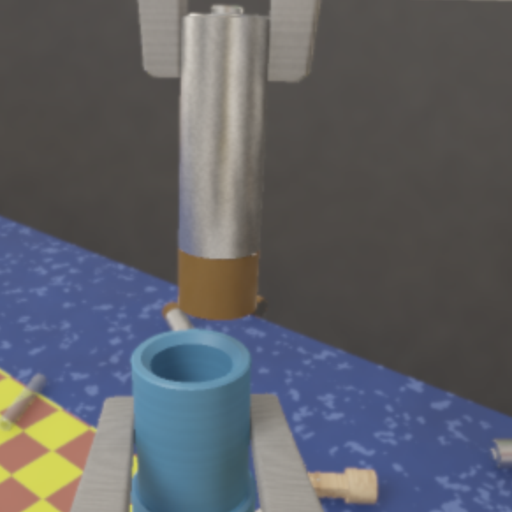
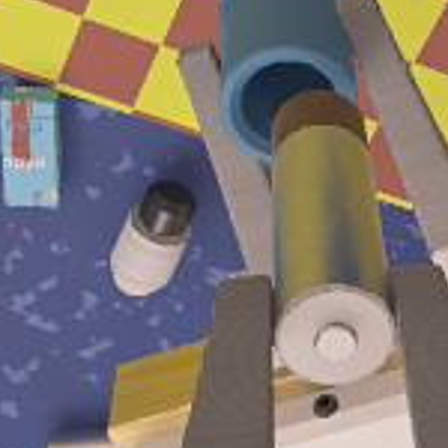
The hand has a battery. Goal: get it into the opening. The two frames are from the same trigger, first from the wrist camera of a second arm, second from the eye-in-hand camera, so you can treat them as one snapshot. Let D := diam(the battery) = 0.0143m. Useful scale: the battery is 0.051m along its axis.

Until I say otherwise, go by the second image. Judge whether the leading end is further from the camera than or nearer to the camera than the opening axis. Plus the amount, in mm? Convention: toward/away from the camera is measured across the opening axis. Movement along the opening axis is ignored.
Nearer, 1.8 mm
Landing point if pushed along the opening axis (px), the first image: (217,354)
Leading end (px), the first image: (217,306)
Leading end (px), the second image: (318,130)
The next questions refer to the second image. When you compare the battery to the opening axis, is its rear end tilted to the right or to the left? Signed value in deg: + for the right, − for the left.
1
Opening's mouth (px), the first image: (191,355)
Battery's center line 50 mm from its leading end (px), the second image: (335,337)
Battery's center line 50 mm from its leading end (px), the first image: (226,15)
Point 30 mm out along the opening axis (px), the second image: (290,221)
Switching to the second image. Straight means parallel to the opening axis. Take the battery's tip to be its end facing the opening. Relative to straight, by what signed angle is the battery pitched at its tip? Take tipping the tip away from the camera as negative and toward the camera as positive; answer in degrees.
-4°
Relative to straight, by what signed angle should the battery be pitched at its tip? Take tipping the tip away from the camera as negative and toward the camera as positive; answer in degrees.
+4°
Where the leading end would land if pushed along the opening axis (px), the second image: (316,97)
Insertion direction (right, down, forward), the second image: [-0.06, -0.48, 0.87]
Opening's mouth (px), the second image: (288,108)
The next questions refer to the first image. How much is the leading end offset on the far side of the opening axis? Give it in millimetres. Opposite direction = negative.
0.5
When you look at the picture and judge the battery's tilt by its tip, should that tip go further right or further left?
The tip should go further right.
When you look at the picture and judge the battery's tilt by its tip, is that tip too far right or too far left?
The tip is too far left.
